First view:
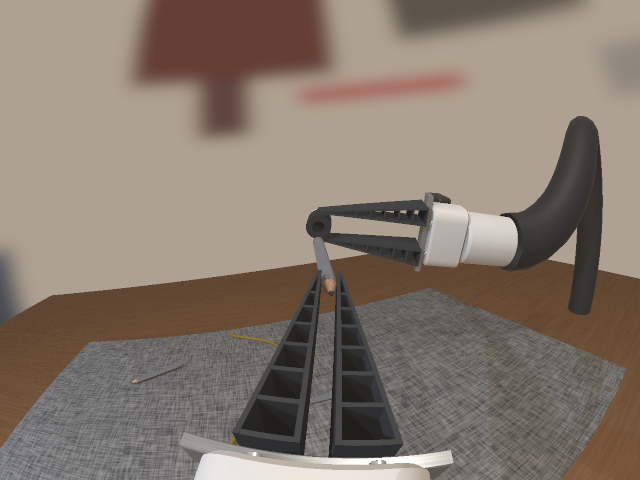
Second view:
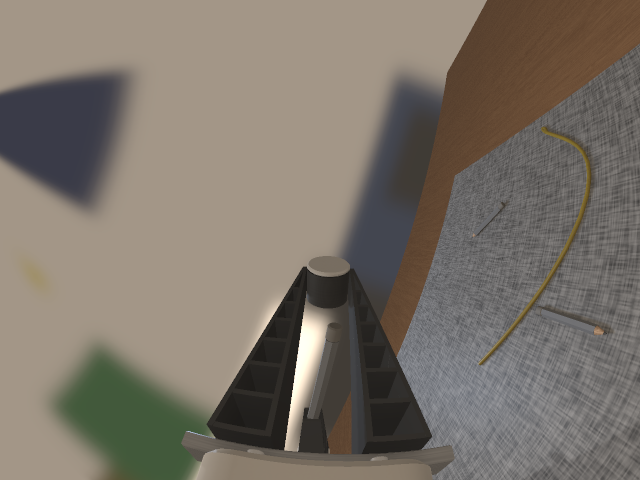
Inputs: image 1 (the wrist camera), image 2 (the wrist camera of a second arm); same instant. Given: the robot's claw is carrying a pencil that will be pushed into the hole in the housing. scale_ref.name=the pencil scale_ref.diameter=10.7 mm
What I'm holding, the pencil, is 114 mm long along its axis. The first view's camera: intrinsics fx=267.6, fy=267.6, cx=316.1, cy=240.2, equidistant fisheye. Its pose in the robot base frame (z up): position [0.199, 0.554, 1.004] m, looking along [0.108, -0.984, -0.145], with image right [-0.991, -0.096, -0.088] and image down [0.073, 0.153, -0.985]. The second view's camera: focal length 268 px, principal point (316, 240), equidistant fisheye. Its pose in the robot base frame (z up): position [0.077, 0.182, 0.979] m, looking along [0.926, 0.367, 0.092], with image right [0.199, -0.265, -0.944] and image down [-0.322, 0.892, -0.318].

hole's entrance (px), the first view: (318, 227)
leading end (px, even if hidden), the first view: (318, 241)
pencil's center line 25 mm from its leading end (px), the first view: (320, 249)
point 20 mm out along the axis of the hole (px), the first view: (317, 234)
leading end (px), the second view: (335, 325)
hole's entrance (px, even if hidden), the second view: (327, 297)
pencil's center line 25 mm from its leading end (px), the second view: (328, 354)
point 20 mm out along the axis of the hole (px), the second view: (325, 321)
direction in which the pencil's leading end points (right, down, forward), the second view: [0.16, -0.96, -0.21]
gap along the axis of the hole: 22.0 mm
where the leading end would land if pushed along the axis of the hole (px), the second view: (337, 298)
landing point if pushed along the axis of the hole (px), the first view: (319, 233)
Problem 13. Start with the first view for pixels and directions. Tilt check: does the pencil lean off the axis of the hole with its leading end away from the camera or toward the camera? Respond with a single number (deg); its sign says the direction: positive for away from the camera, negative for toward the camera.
9
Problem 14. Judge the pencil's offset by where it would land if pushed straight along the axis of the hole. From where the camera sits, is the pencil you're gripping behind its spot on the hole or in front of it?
Behind
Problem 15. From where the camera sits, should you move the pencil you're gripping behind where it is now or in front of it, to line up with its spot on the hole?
In front
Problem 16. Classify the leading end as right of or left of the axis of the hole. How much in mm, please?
right, 2.3 mm
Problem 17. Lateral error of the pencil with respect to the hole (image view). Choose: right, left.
Right
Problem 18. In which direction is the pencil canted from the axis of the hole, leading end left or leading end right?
left
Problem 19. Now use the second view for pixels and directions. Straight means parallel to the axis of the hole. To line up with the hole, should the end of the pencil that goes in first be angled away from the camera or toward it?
toward
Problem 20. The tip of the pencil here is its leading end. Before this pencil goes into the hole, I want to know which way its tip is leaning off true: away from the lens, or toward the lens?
Away from the lens
